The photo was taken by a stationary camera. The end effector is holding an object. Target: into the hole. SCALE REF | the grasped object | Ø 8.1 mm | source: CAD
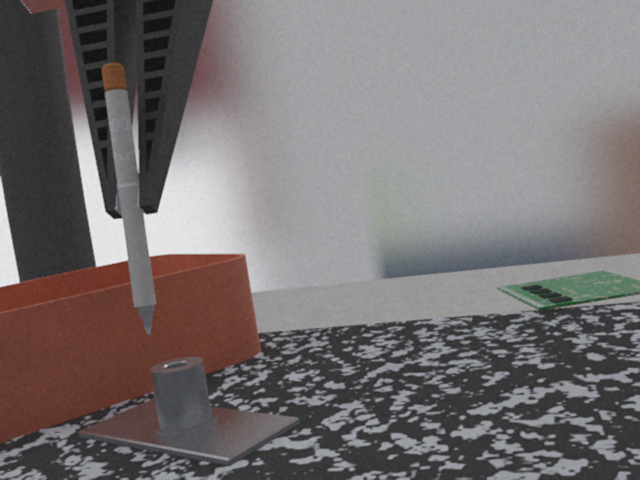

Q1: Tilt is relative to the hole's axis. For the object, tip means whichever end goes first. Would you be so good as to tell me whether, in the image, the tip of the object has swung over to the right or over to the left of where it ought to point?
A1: It has swung 2.1° over to the left.
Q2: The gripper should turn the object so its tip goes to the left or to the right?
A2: So the tip goes to the right.
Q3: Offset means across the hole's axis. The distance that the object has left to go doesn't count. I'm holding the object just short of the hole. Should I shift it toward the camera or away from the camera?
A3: I should shift it toward the camera.
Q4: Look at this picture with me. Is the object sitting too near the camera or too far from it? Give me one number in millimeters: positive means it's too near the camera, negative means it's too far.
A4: -3.8 mm
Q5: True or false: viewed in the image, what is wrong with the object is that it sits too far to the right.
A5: False
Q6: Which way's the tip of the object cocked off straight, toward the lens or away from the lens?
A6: Toward
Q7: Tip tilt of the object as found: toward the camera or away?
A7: As found, the tip is tilted 4.6° toward the camera.
